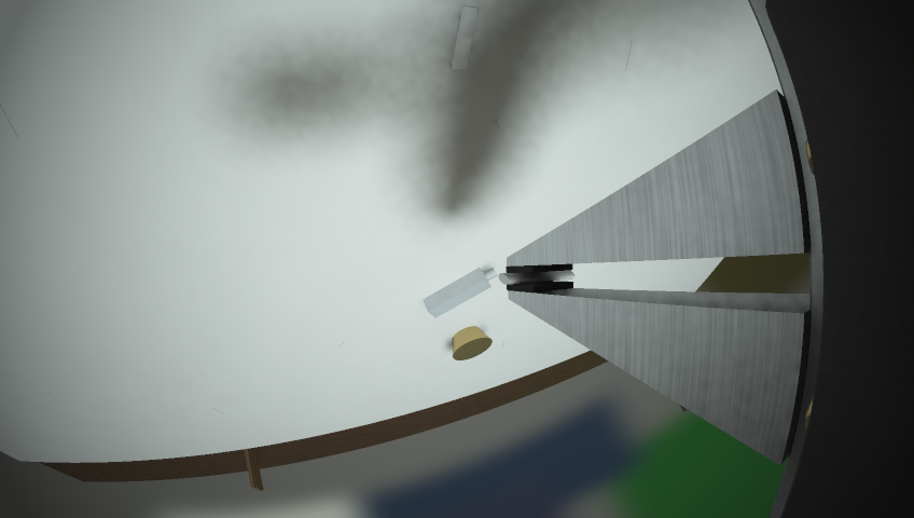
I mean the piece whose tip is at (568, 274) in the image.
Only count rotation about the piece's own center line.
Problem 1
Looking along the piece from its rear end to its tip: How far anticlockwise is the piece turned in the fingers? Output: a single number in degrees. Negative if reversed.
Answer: -16
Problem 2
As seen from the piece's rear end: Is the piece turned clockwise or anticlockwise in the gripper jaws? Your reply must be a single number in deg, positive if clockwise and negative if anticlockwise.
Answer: 16
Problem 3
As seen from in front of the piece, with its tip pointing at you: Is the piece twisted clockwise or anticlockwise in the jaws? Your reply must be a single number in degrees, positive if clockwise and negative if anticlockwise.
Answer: -16
